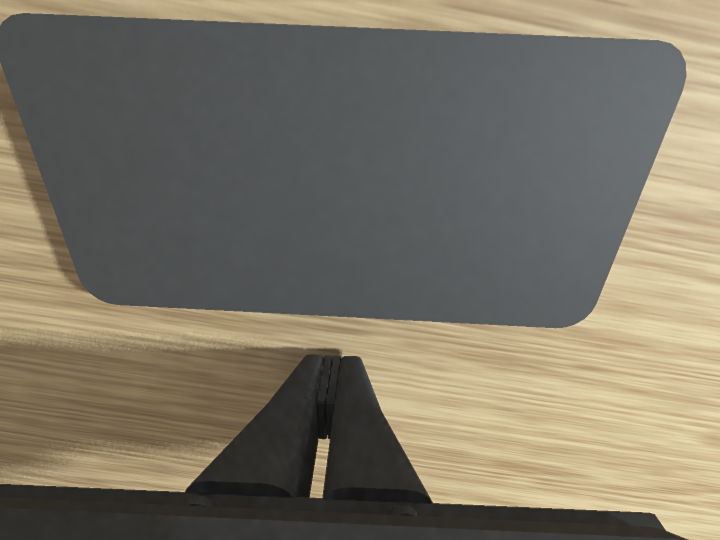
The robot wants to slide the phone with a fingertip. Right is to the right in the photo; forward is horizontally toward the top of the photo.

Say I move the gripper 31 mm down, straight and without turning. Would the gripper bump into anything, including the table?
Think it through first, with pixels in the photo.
Path of the gripper's tip: (333, 372) to (341, 317)
Height above the table: 4 mm to -27 mm
After 4 mm, a finger hits the table at (336, 346).
Answer: Yes
